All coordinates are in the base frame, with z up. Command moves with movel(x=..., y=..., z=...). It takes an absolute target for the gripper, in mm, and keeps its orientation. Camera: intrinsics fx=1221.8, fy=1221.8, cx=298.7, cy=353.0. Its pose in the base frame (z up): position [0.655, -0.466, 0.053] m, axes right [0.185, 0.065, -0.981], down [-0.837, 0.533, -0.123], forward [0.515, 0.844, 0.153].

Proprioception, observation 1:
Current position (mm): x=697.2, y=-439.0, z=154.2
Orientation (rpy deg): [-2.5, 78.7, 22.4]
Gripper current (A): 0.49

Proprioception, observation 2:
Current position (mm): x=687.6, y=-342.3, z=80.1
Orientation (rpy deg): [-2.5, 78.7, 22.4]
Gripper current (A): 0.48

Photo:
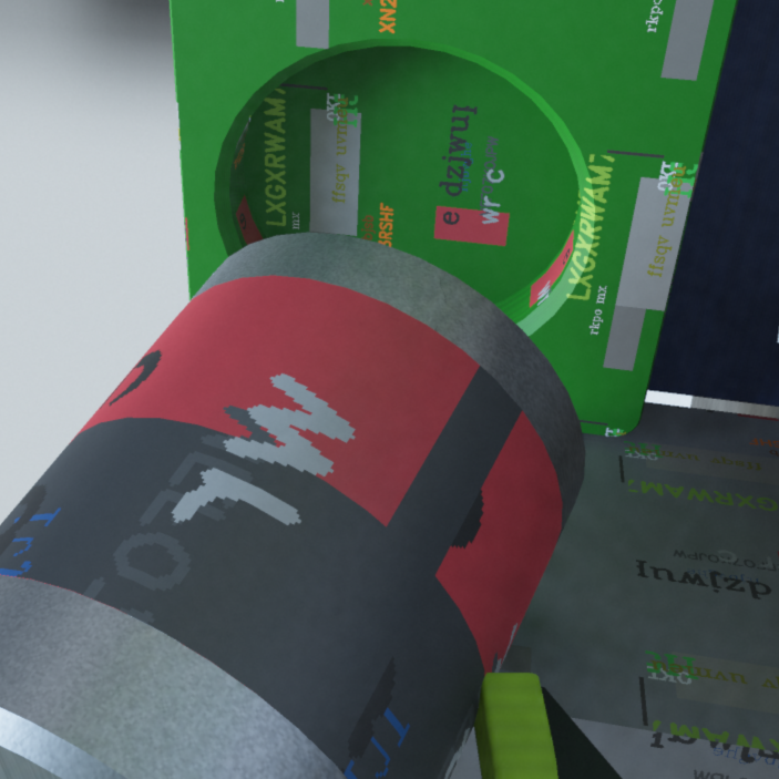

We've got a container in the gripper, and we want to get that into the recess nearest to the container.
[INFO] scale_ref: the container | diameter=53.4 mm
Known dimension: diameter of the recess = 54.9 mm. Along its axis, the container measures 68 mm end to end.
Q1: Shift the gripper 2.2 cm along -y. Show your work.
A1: Now at x=687.6, y=-342.3, z=80.1
Move by x=0.0, y=-22.0, z=0.0
x: 687.6 + 0.0 = 687.6
y: -342.3 - 22.0 = -364.3
z: 80.1 + 0.0 = 80.1
So: movel(x=687.6, y=-364.3, z=80.1)

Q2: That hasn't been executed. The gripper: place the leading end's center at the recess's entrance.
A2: movel(x=727.4, y=-327.8, z=84.1)

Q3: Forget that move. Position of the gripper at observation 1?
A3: x=697.2, y=-439.0, z=154.2

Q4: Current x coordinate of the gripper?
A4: 687.6
